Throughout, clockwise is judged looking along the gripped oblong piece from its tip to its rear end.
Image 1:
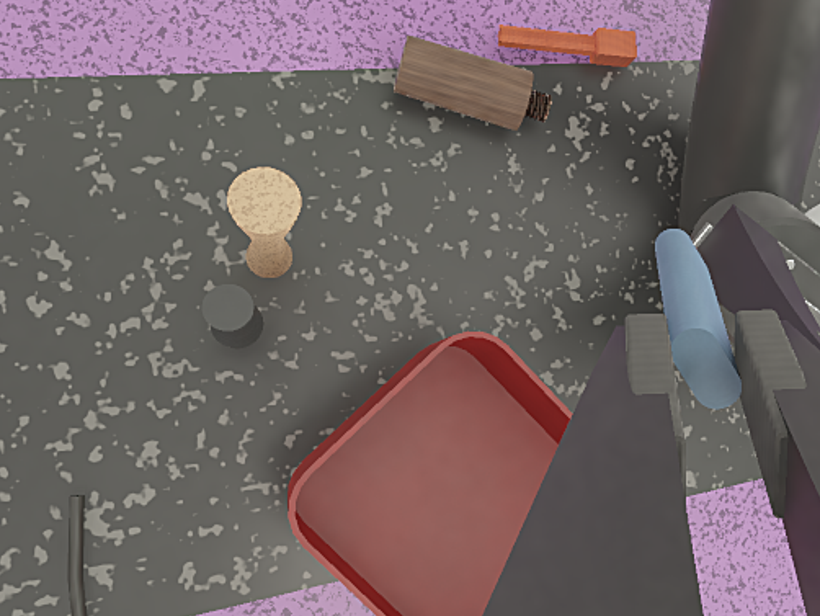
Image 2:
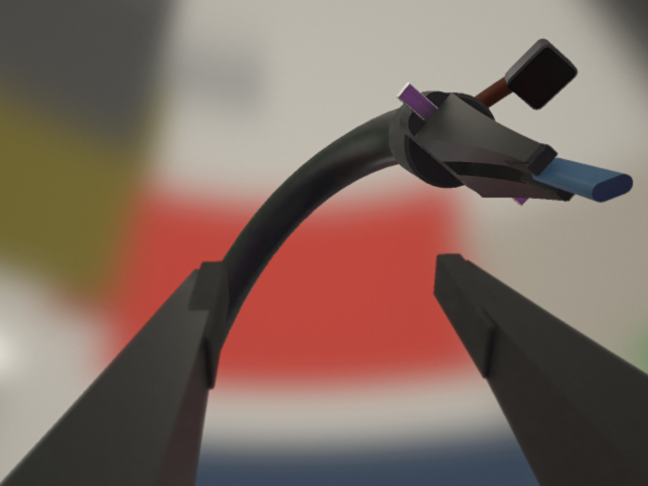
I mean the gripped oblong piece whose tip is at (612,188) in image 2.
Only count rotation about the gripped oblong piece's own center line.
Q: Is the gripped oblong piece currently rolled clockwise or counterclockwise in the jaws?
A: Clockwise
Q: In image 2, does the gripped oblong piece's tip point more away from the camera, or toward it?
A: Toward
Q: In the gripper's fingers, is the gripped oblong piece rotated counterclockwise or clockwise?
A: Clockwise
